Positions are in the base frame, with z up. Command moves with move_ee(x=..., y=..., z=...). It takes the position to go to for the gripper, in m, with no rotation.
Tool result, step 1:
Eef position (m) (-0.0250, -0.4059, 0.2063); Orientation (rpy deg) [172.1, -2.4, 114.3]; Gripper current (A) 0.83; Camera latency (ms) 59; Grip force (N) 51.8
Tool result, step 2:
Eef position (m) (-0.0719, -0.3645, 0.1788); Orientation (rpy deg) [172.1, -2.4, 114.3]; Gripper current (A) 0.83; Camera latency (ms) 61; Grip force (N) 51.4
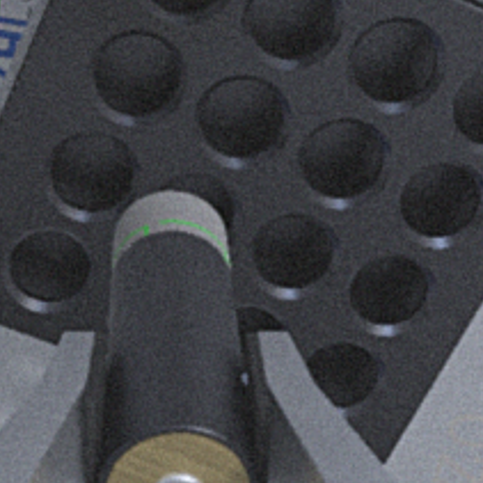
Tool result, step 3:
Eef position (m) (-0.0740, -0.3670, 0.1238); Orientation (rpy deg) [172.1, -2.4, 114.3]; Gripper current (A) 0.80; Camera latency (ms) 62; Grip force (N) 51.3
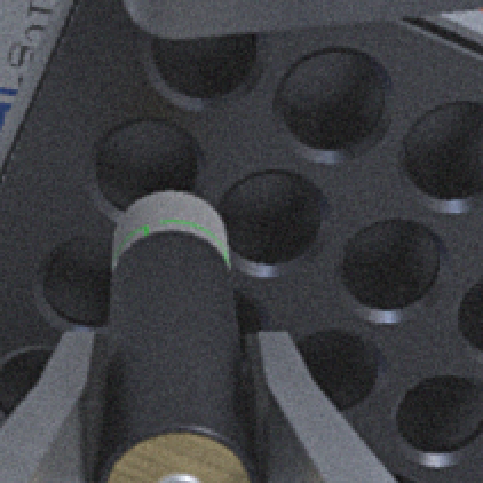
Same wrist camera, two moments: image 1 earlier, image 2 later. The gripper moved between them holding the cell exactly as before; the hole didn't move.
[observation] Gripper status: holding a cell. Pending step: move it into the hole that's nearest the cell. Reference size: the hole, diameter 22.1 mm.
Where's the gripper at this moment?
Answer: (-0.0740, -0.3670, 0.1238)
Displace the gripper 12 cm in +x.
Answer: move_ee(x=0.0460, y=-0.3670, z=0.1238)
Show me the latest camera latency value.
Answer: 62 ms
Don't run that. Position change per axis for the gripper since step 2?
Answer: (-0.0021, -0.0025, -0.0550)
